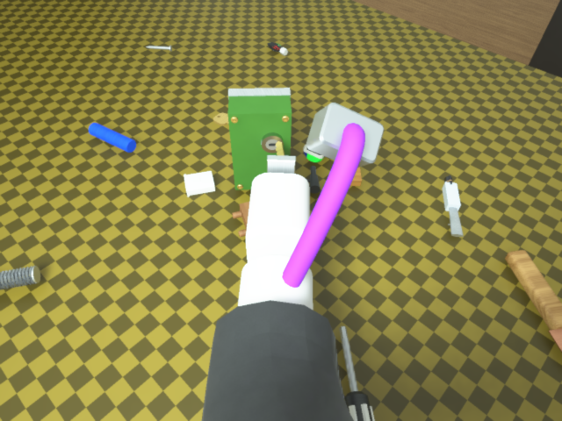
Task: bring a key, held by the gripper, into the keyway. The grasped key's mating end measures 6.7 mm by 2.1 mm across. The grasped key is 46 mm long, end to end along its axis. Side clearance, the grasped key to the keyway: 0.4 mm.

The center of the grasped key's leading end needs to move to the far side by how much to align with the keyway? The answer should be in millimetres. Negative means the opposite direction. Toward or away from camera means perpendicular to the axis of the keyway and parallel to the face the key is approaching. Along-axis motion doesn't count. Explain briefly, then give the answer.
Tip at (278,142), keyway at (272,144)
Gap along the axis ≈ 1.9 mm
Pushed straight in, it lands at (278,141)
Its miss has a component of 3.2 px to the near side
Scale that way ≈ 0.84 px/mm
Offset = 3.2 / 0.84 = 3.8 mm
Answer: 3.8
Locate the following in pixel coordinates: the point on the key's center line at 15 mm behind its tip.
(280,152)
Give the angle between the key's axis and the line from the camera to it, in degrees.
40 degrees
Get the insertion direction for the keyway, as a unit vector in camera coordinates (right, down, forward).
[-0.05, -0.75, 0.66]
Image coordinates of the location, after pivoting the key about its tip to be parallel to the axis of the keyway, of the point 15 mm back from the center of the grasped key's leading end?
(279,152)
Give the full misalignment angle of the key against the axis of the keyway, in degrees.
4 degrees
